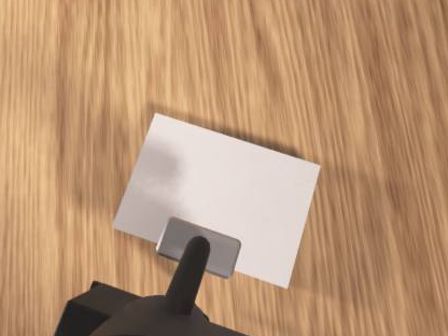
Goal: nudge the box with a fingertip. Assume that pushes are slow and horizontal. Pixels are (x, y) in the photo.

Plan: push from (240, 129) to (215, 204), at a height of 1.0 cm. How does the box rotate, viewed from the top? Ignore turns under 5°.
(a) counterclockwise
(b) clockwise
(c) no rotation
c
